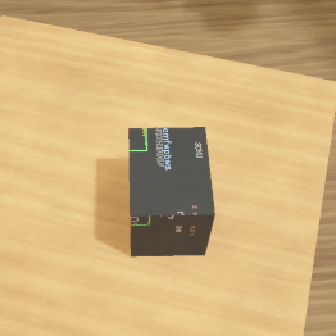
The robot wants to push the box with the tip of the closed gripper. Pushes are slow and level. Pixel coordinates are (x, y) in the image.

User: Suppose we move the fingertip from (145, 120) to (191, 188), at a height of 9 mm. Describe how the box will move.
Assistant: It slides, and turns clockwise by about 40° (seen from above).
